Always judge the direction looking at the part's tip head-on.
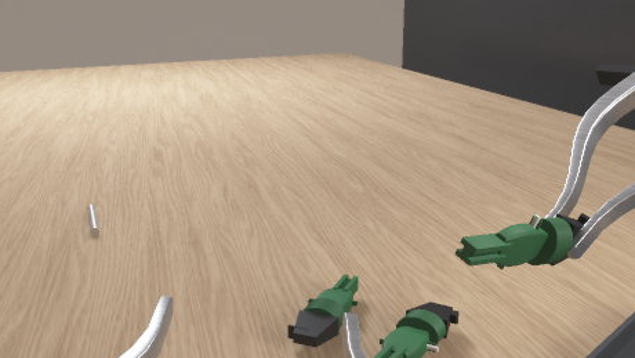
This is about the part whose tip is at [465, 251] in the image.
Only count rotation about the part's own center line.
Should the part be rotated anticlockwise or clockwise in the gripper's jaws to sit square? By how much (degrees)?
Anticlockwise, 18.6 degrees
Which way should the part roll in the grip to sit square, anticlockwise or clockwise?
Anticlockwise
